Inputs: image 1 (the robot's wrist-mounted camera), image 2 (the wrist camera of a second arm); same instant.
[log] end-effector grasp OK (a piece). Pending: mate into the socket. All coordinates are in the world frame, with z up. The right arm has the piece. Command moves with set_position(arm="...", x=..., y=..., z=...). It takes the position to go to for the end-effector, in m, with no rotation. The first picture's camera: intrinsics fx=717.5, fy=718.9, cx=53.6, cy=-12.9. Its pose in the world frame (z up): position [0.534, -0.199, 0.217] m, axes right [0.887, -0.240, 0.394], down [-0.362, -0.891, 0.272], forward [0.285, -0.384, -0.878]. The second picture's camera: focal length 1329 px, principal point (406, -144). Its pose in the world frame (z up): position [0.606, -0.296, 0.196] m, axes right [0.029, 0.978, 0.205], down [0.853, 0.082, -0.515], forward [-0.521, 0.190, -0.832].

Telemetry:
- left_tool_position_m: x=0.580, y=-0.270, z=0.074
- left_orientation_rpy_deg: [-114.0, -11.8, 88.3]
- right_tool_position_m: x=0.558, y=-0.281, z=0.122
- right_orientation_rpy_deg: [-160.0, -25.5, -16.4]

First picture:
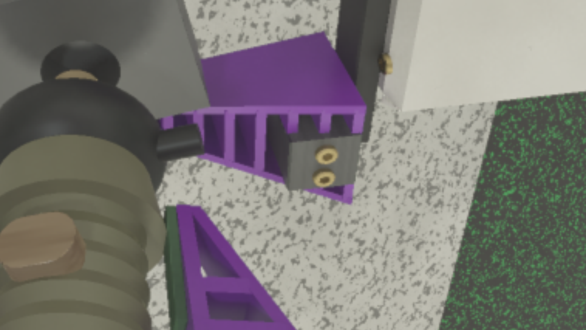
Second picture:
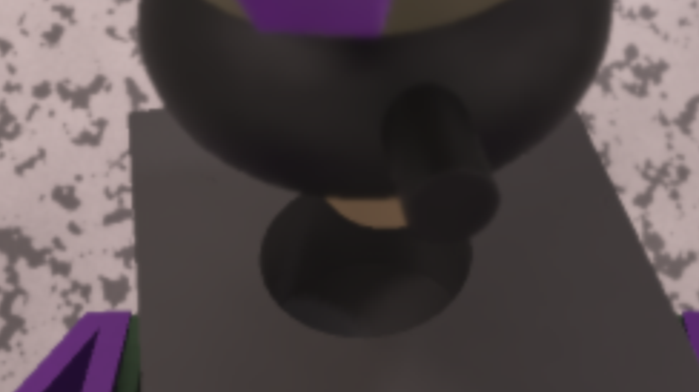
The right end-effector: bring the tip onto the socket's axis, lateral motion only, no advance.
set_position(arm="right", x=0.559, y=-0.283, z=0.122)
